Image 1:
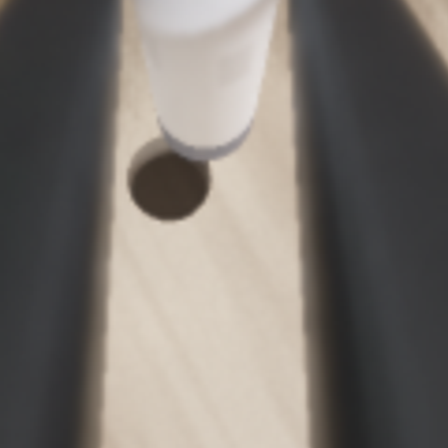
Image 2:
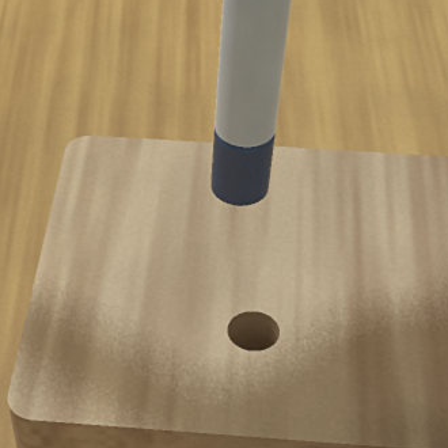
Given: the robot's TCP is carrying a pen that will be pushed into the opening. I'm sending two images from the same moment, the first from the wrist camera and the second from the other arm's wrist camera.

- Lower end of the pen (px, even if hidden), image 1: (205, 114)
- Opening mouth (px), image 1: (169, 178)
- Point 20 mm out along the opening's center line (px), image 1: (169, 159)
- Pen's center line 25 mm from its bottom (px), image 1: (205, 73)
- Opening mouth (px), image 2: (253, 330)
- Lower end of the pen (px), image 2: (239, 190)
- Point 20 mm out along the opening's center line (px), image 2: (261, 249)
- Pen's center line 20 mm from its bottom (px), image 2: (249, 81)
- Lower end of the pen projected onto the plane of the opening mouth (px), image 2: (229, 333)
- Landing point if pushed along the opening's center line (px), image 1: (198, 152)
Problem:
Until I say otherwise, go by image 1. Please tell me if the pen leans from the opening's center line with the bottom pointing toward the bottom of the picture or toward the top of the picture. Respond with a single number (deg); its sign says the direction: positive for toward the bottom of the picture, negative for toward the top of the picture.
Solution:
0
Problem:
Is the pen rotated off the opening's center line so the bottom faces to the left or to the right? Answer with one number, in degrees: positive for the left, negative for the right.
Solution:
-1
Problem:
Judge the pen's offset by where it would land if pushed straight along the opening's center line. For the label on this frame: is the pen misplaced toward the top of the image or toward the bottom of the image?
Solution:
Top
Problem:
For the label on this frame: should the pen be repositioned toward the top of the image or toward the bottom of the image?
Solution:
Bottom
